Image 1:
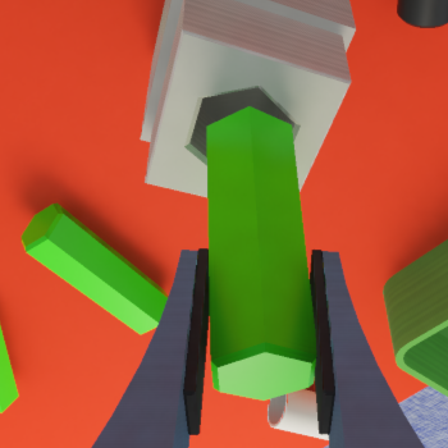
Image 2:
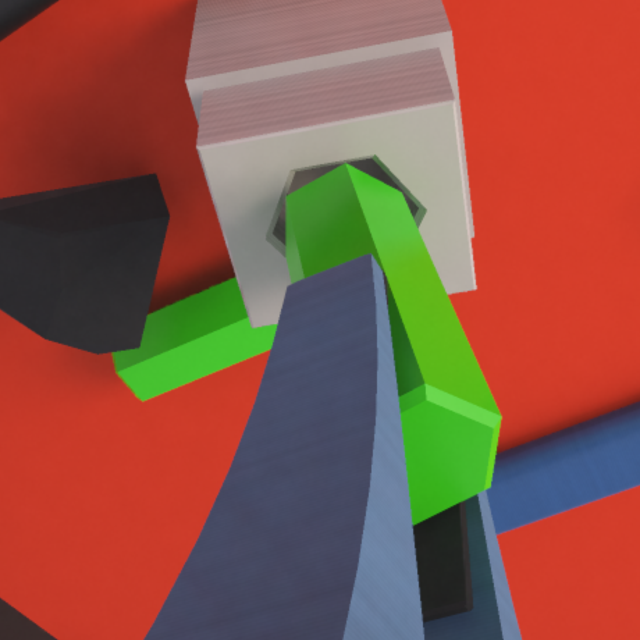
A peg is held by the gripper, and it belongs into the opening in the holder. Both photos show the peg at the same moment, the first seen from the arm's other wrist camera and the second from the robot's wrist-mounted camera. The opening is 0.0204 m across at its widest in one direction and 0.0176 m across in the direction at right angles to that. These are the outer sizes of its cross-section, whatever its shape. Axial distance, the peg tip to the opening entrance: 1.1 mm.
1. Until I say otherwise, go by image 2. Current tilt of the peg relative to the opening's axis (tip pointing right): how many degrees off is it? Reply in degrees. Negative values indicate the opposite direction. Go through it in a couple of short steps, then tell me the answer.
Tip at [342, 221]
30 mm back along its center line: [382, 347]
If it were straight, that would be at [356, 368]
The difference has a component of 28.1 px right
At about 9.06 px/mm, that's 28.1 / 9.06 = 3.1 mm
Its back end leans asin(3.1 / 30) = 6° that way, so its tip points left
Answer: -6
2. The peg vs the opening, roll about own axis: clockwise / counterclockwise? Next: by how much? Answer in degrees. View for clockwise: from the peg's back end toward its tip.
Counterclockwise, 18 degrees
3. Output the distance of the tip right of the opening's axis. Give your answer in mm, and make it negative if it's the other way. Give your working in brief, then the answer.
Tip at [342, 221], opening at [345, 224]
Gap along the axis ≈ 1.1 mm
Pushed straight in, it lands at [341, 216]
Its miss has a component of 3.2 px left
Scale that way ≈ 7.39 px/mm
Offset = 3.2 / 7.39 = 0.4 mm
Answer: -0.4
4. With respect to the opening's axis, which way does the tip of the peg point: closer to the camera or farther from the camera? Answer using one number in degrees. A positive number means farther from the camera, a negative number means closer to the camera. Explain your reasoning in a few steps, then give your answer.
If it were straight, the peg would be seen about 33° from end-on
It's seen about 29° from end-on
Its back end leans 33 - 29 = 4° closer to the camera, so its tip points farther from the camera
Answer: +4
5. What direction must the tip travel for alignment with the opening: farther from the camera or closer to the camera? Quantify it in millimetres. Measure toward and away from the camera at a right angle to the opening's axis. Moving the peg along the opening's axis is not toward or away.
Farther, 1.3 mm
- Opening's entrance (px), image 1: [242, 136]
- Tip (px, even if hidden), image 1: [249, 140]
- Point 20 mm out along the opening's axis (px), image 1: [242, 207]
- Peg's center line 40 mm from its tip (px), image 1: [261, 322]
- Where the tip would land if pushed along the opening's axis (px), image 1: [249, 136]
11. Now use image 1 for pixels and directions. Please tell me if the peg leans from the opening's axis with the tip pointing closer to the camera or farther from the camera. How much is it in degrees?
Closer, 7 degrees
